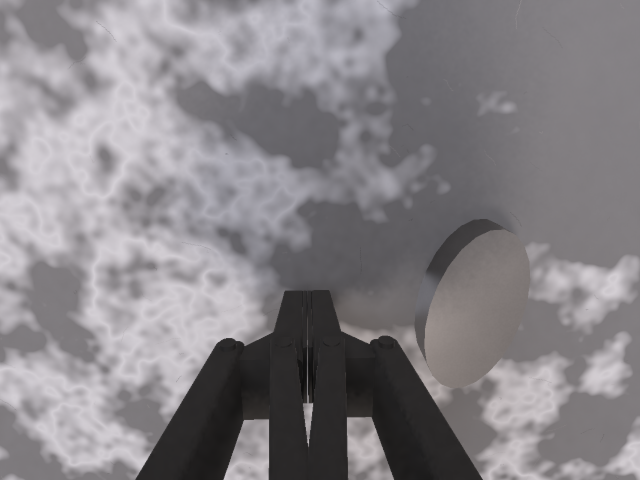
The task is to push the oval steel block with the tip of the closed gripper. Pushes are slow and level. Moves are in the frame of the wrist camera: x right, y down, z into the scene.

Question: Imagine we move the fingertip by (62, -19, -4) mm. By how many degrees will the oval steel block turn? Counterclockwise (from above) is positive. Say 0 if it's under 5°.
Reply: -36

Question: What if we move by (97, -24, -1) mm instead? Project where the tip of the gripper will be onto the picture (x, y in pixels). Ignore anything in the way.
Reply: (569, 249)
